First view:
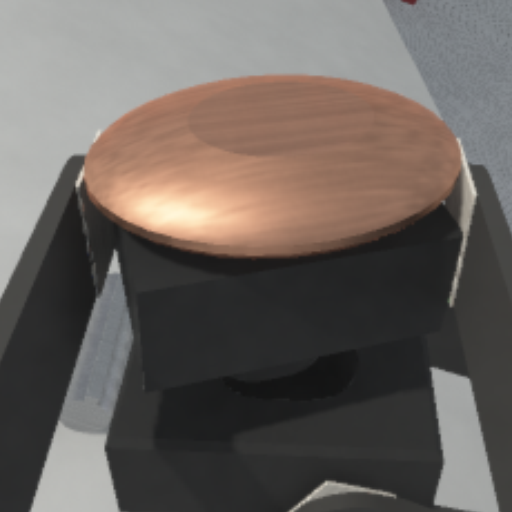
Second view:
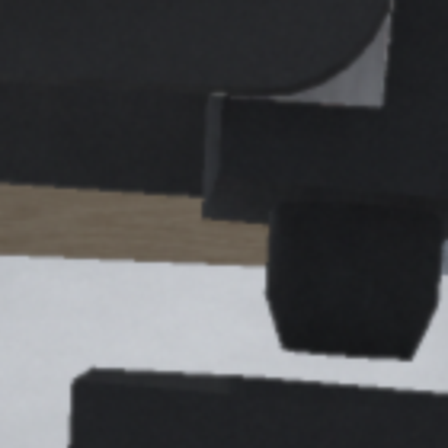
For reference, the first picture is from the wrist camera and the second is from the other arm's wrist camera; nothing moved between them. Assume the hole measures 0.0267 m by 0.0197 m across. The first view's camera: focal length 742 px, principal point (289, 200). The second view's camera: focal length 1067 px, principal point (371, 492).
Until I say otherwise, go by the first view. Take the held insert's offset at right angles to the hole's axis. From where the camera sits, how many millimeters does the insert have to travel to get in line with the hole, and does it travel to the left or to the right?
3.7 mm, to the right
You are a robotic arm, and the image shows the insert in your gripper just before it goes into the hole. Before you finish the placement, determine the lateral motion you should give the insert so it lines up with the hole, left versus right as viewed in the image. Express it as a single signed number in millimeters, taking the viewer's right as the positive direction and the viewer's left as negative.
+3.7 mm
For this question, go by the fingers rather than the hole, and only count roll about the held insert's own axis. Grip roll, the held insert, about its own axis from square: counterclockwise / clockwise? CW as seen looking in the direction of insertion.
counterclockwise
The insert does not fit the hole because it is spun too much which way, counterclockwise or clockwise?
counterclockwise
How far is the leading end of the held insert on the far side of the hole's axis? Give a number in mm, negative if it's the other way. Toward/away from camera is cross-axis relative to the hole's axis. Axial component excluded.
-1.4
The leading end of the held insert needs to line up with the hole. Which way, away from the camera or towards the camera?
away
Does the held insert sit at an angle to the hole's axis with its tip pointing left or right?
left
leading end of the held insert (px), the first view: (266, 347)
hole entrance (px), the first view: (286, 354)
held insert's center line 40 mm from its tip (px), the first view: (279, 169)
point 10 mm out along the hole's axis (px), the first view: (287, 317)
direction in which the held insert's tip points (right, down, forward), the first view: [-0.07, 0.78, 0.62]
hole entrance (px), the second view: (350, 386)
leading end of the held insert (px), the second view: (345, 354)
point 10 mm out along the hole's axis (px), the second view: (358, 295)
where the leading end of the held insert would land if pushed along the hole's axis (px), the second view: (342, 385)
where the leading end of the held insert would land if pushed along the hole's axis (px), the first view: (266, 359)
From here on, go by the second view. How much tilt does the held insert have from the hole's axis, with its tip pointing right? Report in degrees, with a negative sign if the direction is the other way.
+0.6
